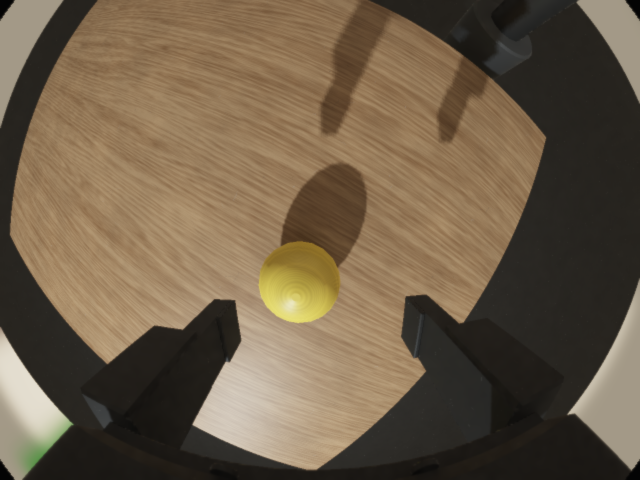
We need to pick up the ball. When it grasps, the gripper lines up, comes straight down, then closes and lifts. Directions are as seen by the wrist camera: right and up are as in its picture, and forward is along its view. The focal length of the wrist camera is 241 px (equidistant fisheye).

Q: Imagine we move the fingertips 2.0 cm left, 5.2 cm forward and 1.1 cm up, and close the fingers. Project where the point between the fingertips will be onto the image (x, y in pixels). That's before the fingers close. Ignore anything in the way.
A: [291, 280]

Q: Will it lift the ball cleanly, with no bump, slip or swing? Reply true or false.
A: true
